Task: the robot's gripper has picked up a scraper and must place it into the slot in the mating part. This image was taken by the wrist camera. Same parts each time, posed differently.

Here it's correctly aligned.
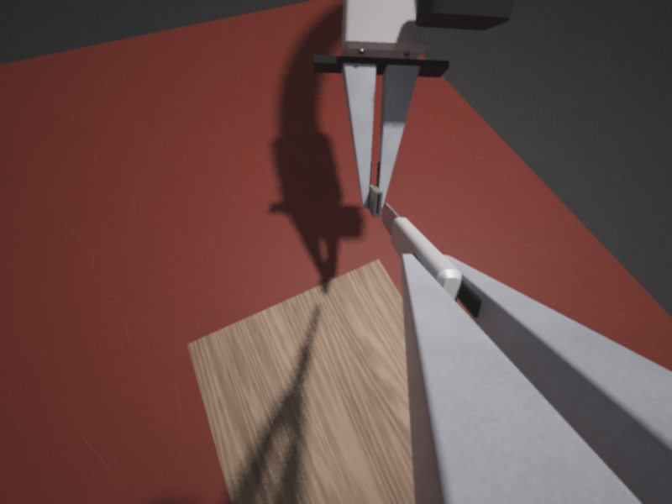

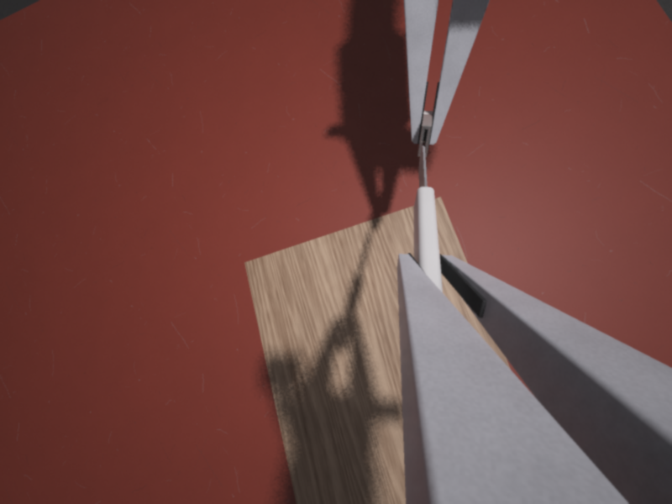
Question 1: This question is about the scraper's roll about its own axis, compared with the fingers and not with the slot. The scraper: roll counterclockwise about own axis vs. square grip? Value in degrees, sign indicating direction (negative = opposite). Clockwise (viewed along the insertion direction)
5
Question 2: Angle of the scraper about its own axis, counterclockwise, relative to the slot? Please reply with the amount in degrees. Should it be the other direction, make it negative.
-1
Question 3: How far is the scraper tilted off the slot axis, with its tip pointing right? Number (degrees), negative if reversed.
-4
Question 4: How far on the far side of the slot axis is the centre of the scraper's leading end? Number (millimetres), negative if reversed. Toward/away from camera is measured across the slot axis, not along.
4.3

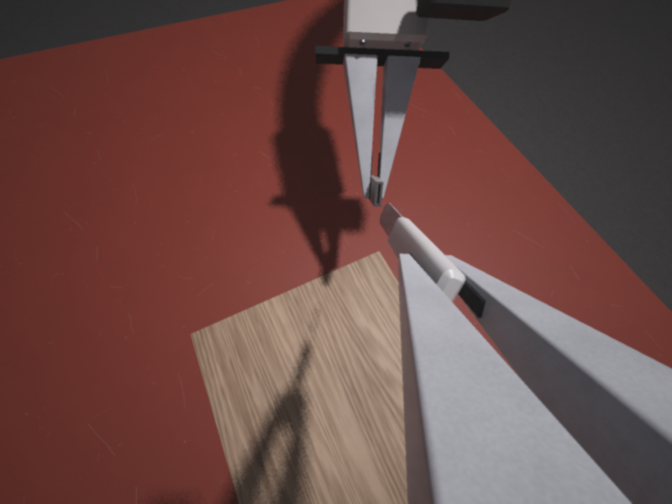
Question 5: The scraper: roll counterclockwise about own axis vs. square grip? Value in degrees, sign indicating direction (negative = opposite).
-19
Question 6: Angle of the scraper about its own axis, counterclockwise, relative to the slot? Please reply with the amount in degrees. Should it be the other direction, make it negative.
-19
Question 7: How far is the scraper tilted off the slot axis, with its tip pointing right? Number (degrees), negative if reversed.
0
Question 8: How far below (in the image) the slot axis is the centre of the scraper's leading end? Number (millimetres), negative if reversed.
6.5

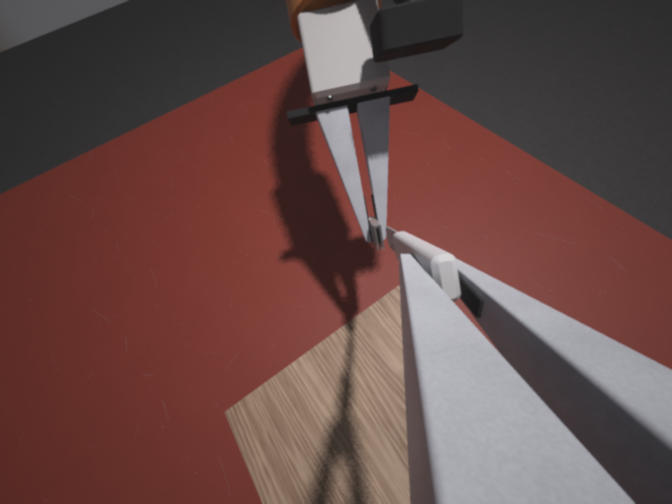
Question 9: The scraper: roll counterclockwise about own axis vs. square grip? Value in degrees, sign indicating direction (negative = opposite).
14
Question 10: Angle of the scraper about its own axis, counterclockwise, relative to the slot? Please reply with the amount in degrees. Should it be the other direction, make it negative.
1
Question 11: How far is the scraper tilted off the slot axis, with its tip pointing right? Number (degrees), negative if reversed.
1
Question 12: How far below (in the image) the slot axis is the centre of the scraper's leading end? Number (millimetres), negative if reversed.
-4.1

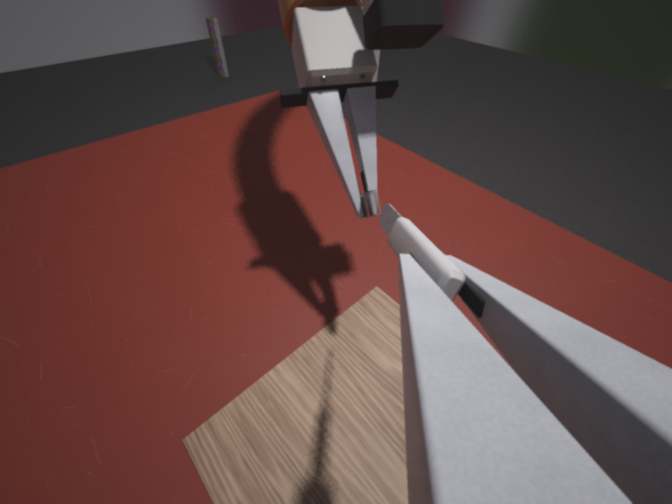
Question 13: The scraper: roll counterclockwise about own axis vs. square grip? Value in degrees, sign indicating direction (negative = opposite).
-18
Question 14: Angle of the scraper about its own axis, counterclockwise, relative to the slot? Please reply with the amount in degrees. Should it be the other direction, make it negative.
-28
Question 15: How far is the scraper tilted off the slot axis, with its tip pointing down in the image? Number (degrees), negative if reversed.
-14
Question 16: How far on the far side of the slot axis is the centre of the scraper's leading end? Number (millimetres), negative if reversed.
-3.5

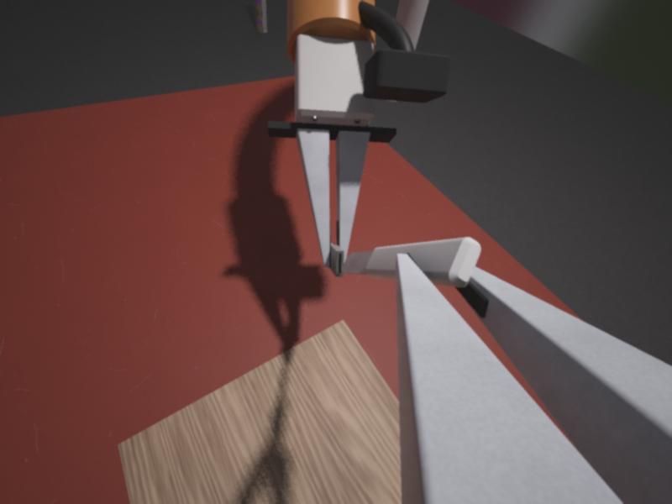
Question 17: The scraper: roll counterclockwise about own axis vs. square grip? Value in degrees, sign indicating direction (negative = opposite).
-26
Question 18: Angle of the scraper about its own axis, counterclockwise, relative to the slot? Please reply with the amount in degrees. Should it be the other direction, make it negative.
-29
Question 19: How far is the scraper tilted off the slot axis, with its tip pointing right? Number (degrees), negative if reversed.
-8
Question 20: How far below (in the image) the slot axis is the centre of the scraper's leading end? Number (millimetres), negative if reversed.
-2.4

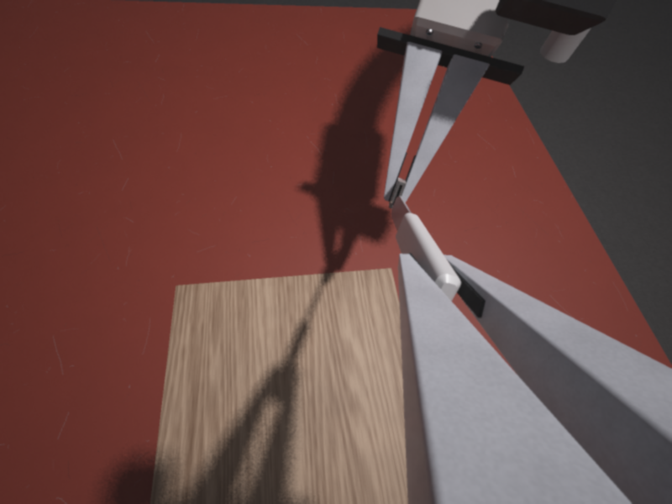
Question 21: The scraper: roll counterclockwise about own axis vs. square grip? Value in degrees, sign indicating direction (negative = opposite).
-15
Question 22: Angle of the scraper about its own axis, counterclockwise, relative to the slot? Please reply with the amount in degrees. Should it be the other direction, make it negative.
-1
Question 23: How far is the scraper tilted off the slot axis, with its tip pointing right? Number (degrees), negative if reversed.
-8
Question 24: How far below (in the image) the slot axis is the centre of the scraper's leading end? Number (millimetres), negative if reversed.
4.9

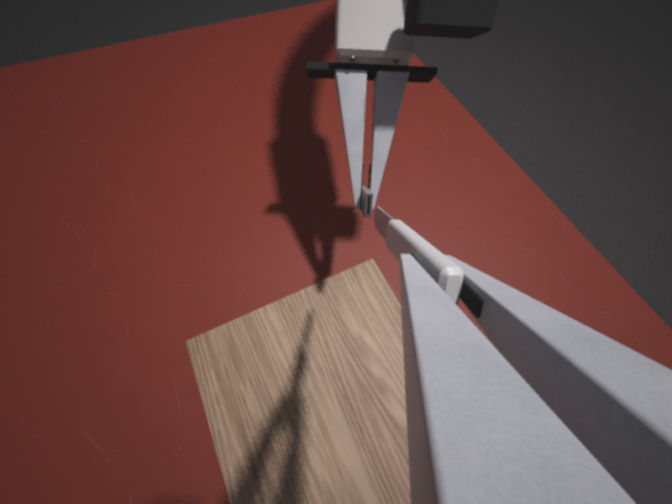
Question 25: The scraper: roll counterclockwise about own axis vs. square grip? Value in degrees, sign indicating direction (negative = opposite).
0
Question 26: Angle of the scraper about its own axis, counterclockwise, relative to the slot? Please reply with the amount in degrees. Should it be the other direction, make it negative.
0
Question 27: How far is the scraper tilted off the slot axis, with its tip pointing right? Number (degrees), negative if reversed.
-3
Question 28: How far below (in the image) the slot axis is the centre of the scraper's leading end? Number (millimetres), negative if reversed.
0.0
